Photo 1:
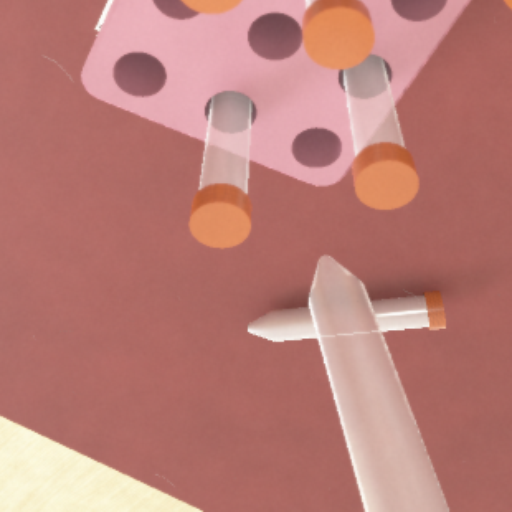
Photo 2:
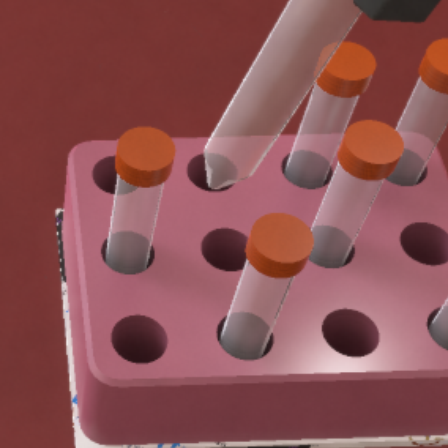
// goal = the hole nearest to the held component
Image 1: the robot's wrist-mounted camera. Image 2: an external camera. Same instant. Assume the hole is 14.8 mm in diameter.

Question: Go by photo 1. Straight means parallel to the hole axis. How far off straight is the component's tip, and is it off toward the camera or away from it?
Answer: 4°, away from the camera

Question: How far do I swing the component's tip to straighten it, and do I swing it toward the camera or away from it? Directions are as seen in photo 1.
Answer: 4°, toward the camera

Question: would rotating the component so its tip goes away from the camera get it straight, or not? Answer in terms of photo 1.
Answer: no

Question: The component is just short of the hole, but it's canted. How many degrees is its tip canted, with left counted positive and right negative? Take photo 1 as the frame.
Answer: +10°

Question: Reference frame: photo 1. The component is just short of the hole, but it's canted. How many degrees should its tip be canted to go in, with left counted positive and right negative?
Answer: -10°

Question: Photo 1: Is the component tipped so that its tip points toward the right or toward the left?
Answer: Its tip points toward the left.

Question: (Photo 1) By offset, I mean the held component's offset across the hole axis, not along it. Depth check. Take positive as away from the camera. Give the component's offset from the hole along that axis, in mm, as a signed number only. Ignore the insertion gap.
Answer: -14
